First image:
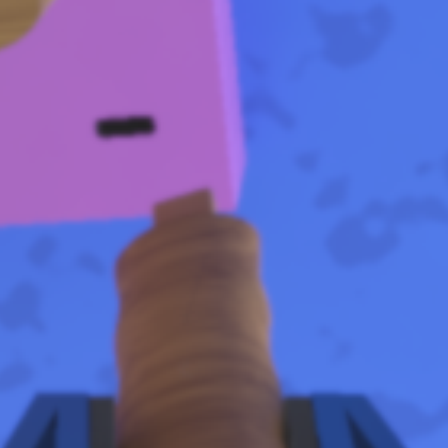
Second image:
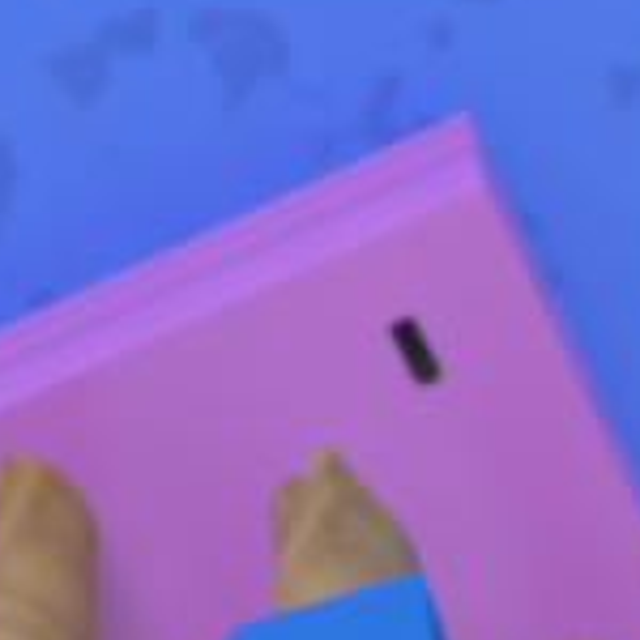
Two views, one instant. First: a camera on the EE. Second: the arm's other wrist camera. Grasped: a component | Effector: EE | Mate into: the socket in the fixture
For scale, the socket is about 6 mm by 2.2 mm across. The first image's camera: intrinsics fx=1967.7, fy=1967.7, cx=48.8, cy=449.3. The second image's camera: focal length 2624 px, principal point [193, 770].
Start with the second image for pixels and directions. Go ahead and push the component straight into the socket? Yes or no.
No. Tilt the component's back end 7.5° to the far side, pivoting on its tip. Turn it 11.4° clockwise, as seen from its back end. Shift the component 0.0060 m right and 0.0074 m to the far side. Then slide it straight in.
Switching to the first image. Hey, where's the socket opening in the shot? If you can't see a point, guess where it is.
[125, 126]
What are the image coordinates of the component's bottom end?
[183, 201]
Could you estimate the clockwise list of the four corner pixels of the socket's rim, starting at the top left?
[93, 118], [154, 114], [157, 135], [95, 139]
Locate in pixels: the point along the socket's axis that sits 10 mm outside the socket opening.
[110, 169]
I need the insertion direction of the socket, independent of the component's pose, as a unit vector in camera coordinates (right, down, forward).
[0.16, -0.52, 0.84]
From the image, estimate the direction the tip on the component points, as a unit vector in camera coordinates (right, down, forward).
[0.03, -0.52, 0.85]
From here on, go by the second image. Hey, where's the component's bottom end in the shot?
[343, 475]
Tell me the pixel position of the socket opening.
[415, 351]
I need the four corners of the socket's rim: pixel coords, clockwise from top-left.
[385, 325], [412, 312], [445, 378], [418, 390]
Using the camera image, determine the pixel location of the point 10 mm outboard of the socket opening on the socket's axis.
[428, 424]
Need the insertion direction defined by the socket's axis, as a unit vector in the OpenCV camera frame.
[-0.02, -0.62, 0.78]
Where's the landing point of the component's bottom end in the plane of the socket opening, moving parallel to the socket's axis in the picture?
[318, 274]
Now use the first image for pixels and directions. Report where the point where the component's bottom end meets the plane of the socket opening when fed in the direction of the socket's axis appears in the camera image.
[213, 84]
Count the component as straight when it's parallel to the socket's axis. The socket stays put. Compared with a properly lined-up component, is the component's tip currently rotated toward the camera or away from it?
The tip is rotated 2.4° away from the camera.
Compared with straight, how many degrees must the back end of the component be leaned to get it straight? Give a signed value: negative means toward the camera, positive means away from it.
+2.4°
